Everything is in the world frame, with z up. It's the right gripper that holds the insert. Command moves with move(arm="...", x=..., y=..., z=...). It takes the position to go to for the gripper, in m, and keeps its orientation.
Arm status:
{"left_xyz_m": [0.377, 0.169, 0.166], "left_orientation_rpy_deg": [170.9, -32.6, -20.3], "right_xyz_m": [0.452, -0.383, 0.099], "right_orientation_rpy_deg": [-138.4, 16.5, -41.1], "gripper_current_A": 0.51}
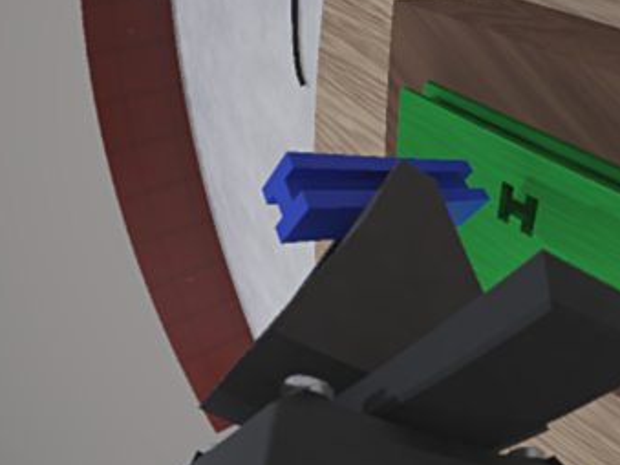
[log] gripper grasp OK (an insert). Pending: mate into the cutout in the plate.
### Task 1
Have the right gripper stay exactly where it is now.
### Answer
move(arm="right", x=0.452, y=-0.383, z=0.099)
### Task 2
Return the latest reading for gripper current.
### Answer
0.51 A
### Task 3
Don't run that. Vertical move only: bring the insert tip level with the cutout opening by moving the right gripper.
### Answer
move(arm="right", x=0.452, y=-0.383, z=0.083)
